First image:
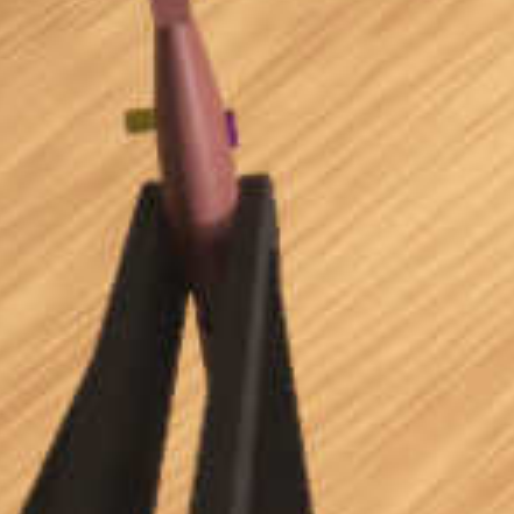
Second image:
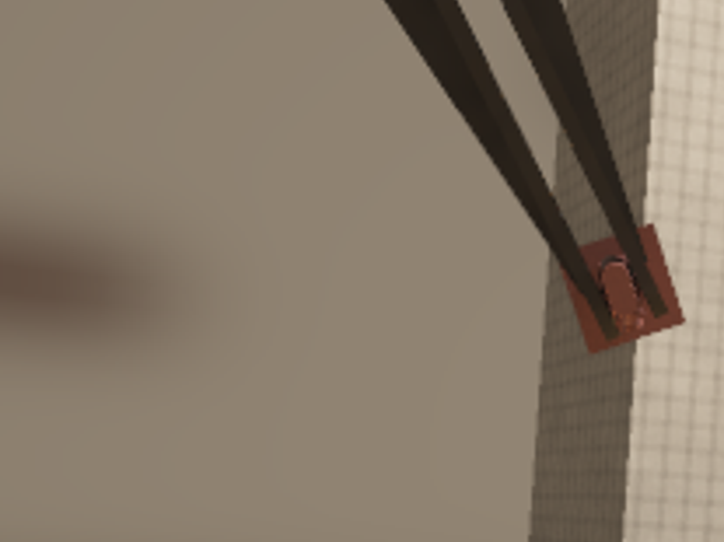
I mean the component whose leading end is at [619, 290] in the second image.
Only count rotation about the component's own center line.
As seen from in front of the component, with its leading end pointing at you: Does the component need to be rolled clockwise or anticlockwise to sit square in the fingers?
anticlockwise
